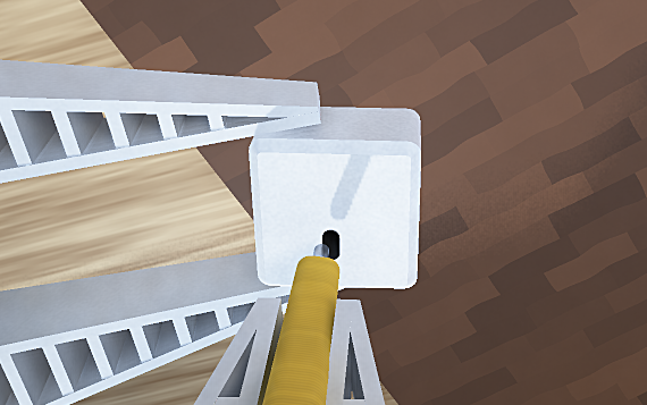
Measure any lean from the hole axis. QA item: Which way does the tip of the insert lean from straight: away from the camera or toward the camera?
The tip leans 12° away from the camera.
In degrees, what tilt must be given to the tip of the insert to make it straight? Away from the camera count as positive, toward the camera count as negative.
-12°
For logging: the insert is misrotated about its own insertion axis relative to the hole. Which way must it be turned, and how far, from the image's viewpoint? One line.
counterclockwise 8 degrees
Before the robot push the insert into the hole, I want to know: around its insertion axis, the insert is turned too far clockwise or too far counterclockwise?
Too far clockwise
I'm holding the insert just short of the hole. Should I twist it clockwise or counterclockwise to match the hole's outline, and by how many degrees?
Counterclockwise, 8 degrees.
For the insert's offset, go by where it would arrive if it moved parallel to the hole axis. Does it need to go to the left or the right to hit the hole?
right
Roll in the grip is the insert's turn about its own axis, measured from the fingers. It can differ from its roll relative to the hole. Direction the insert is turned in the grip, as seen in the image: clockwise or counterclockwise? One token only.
clockwise
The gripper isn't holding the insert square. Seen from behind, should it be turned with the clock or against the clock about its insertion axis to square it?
It should be turned against the clock.
